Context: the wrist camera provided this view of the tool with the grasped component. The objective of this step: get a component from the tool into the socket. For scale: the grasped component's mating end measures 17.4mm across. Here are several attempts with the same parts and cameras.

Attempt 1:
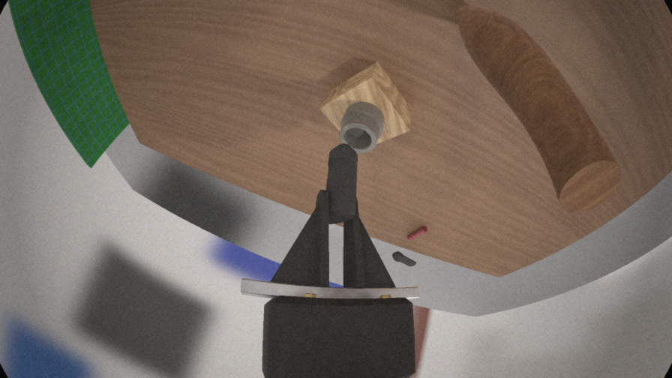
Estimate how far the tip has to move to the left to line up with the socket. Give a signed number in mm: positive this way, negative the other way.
-6.4
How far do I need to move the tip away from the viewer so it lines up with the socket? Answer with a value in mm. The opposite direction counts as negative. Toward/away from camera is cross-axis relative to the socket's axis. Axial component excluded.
+0.4
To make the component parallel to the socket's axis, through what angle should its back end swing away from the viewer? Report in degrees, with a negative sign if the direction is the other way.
-1

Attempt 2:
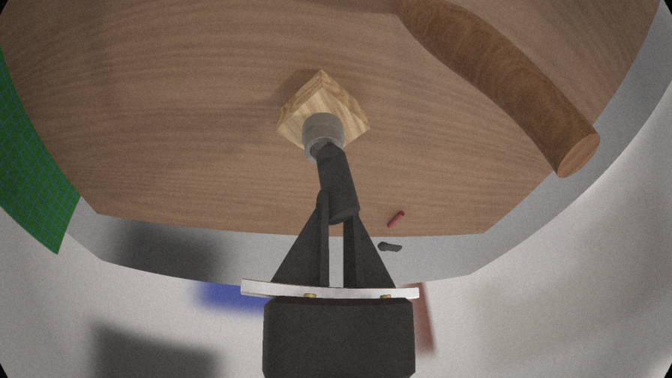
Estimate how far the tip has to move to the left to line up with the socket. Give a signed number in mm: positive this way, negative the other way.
+2.8
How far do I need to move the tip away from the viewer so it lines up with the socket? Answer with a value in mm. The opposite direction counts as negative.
+6.0
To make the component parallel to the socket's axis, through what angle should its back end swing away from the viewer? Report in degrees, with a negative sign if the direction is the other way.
-2

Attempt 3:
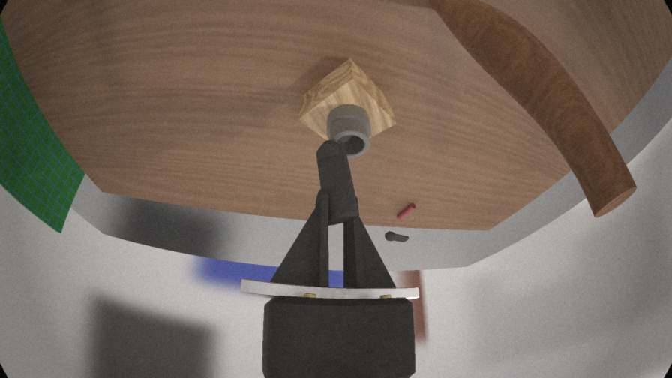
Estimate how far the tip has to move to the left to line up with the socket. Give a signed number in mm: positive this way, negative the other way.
-13.0
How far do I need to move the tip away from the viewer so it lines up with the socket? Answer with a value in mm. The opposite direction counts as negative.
+4.2
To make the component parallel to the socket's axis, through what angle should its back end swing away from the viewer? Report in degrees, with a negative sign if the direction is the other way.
-4

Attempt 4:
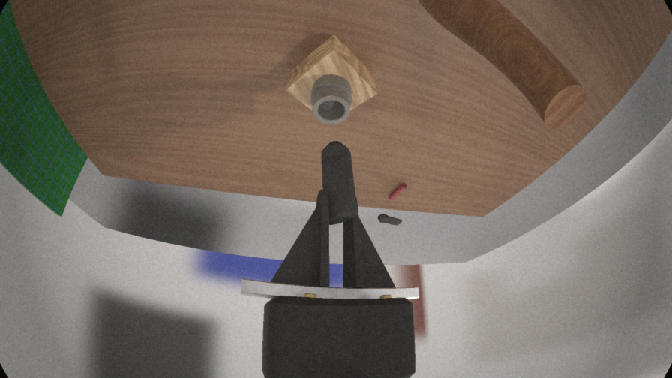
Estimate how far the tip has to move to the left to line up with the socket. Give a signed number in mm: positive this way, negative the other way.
+2.6
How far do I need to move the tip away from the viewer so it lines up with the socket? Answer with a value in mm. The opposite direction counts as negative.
-4.9
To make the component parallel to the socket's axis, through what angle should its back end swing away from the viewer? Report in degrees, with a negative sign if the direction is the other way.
-1
